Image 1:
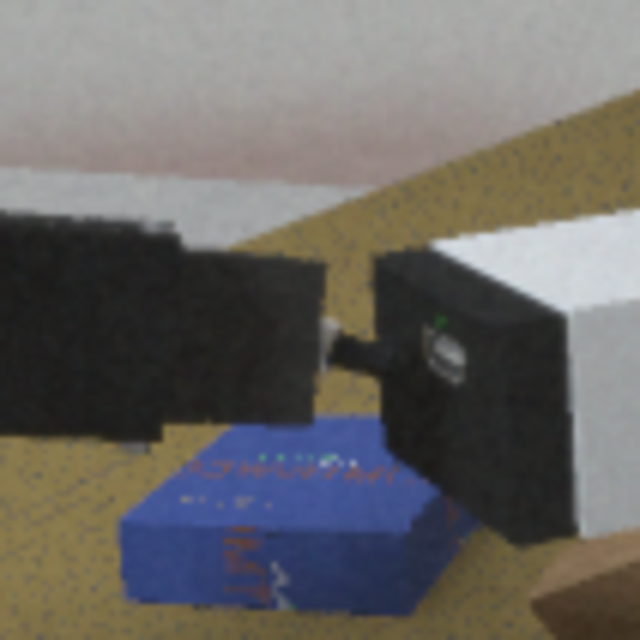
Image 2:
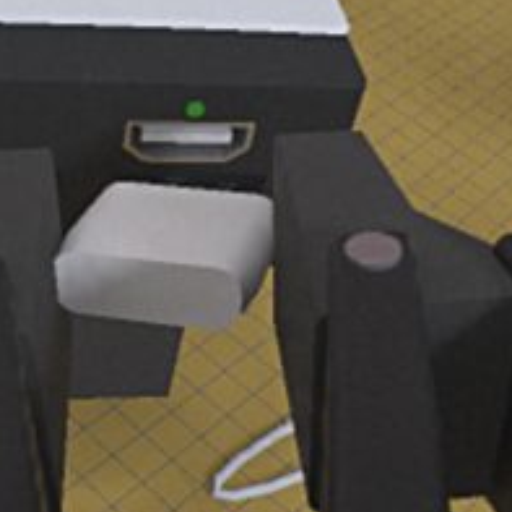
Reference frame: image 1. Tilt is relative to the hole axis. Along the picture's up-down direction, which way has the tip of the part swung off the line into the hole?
Downward
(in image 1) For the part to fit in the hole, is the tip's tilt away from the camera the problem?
No
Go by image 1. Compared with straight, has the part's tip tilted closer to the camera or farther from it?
Closer to the camera.
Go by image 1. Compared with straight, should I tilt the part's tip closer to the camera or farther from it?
Farther from the camera.
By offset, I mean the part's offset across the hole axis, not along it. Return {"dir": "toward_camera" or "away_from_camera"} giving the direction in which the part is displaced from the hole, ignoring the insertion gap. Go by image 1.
{"dir": "toward_camera"}
